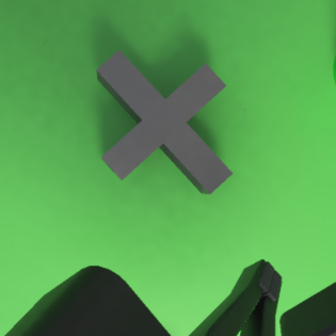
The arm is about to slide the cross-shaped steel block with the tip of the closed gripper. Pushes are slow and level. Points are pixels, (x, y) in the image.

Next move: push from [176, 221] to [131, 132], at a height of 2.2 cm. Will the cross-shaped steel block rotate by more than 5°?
Yes
